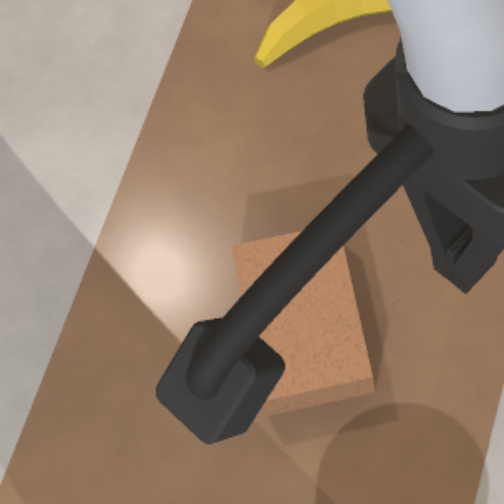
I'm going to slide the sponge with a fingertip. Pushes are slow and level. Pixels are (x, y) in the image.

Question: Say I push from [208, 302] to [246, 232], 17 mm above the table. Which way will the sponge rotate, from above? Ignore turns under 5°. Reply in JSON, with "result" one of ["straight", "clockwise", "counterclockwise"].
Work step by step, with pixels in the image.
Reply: In the image, it goes mostly up.
The center of mass is at [303, 318].
The push's line passes left of the center of mass.
Pushing up, left of the center of mass, turns it clockwise.
Answer: {"result": "clockwise"}
